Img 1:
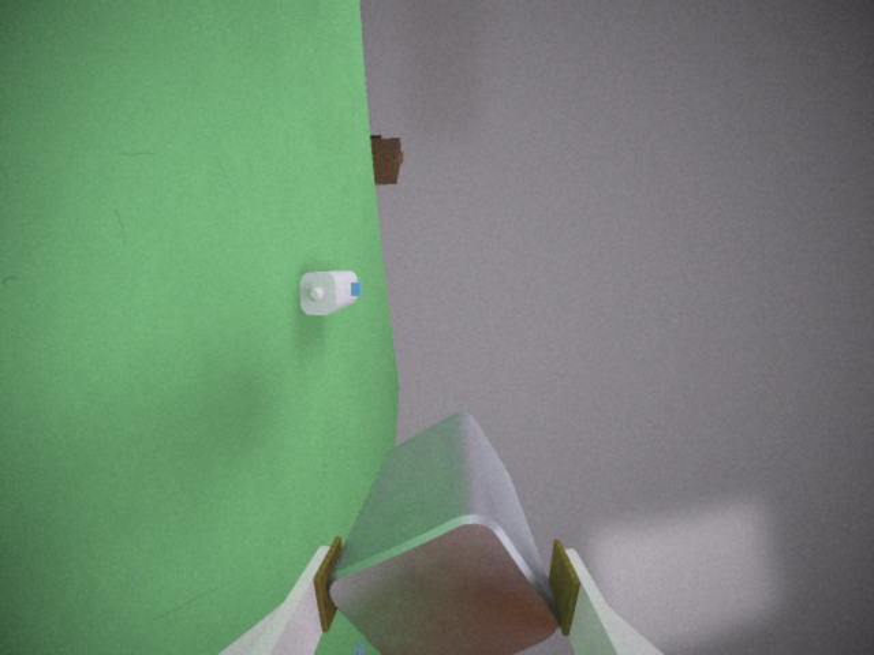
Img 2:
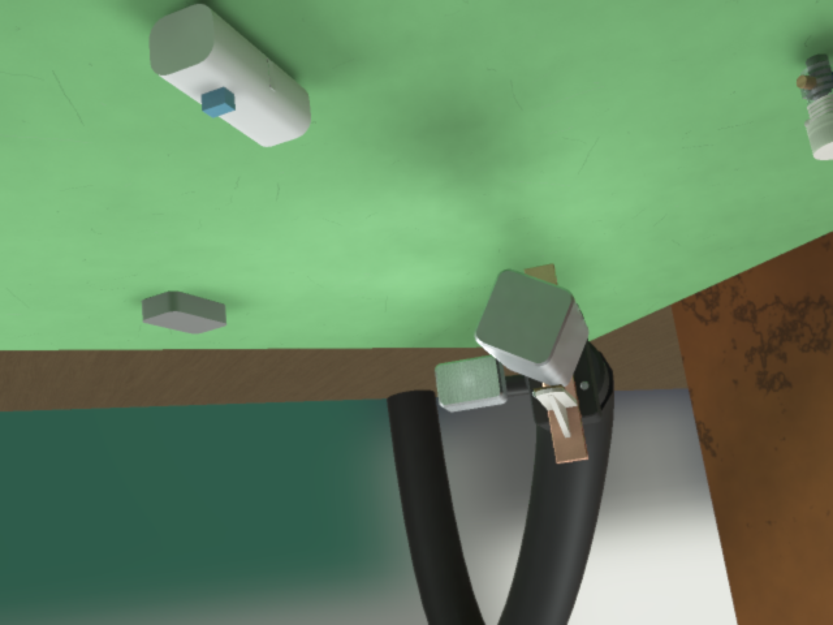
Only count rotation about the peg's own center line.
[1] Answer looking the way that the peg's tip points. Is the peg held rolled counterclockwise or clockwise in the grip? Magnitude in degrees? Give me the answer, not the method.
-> Counterclockwise, 31°
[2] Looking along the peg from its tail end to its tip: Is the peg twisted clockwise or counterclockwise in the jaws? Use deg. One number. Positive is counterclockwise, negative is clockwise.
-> 31
